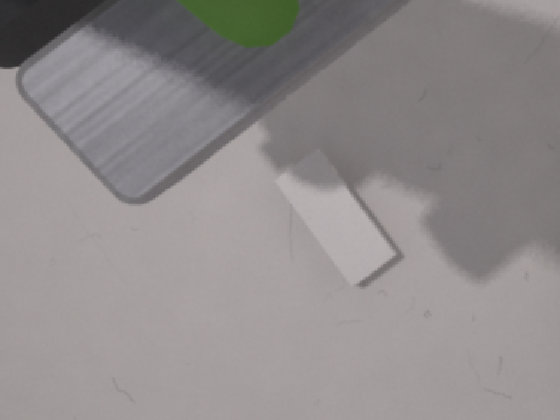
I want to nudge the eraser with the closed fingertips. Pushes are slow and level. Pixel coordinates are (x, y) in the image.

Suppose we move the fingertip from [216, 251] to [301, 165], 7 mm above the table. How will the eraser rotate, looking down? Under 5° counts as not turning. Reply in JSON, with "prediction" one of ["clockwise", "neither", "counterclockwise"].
{"prediction": "clockwise"}
